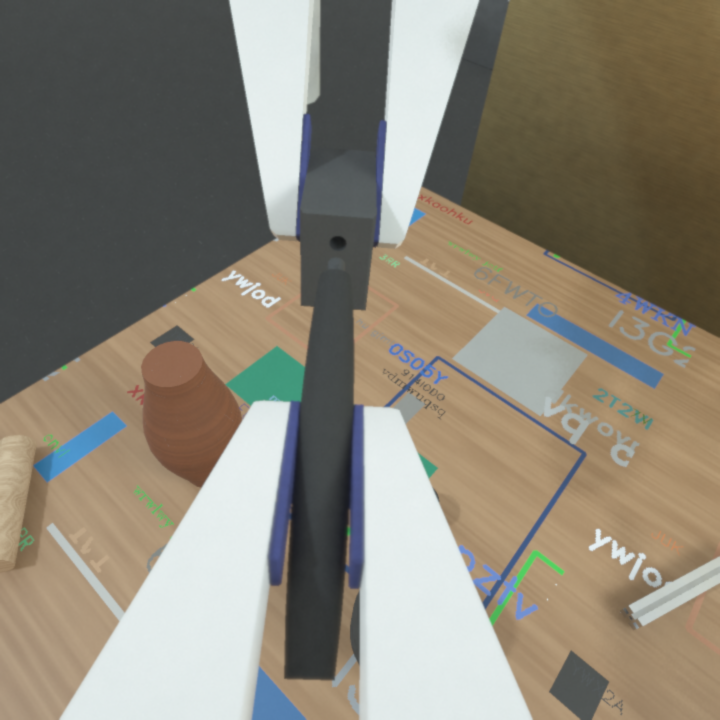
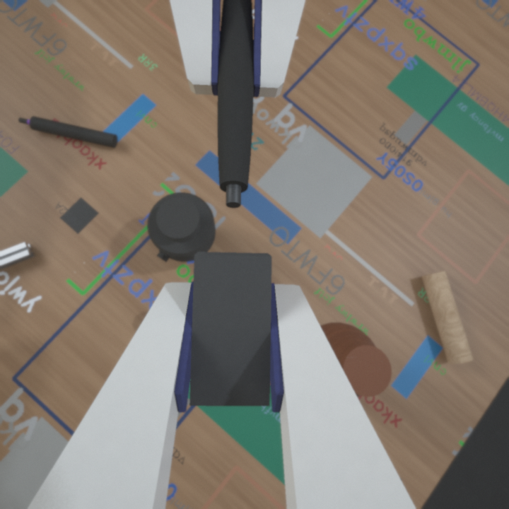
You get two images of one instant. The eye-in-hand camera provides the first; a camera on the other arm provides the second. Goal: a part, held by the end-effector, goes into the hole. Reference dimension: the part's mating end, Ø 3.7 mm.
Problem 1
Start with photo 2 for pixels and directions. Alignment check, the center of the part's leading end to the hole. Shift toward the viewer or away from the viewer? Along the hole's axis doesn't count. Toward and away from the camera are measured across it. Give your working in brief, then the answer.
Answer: Photo 2: leading end at (233, 205), hole at (232, 254)
Photo 1: leading end at (336, 263), hole at (338, 243)
Let g be the gap along the axis, d the offset away from photo 2's camera, and s the offset to the right in photo 2
s ≈ -0.1 mm
In photo 2 it looks 12.0 mm out along the axis: 1.0 g - 0.08 d = 12.0
In photo 1 it looks 4.2 mm out along the axis: 0.54 g + 0.84 d + 0.03 s = 4.2
Solving: g = 11.8 mm, d = -2.6 mm
So: away
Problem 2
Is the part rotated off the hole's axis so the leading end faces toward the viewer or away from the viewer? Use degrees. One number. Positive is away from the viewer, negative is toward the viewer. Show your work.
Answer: Leading end at (233, 205)
50 mm back along its center line: (236, 41)
If it were straight, that would be at (237, 9)
The difference has a component of 27.9 px away from the viewer
At about 2.65 px/mm, that's 27.9 / 2.65 = 10.5 mm
Its back end leans asin(10.5 / 50) = 12° that way, so its leading end points toward the viewer
So: -12
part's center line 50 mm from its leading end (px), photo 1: (321, 491)
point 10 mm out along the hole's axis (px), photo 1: (336, 268)
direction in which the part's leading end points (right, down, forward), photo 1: [0.02, -0.85, 0.53]
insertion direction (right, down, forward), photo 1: [0.01, -0.71, 0.70]
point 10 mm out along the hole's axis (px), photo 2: (233, 214)
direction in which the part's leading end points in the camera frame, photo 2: [0.00, 0.96, -0.29]
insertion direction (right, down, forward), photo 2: [-0.02, 1.00, -0.08]
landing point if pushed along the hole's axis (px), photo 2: (232, 254)
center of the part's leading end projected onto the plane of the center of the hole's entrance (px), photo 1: (338, 233)
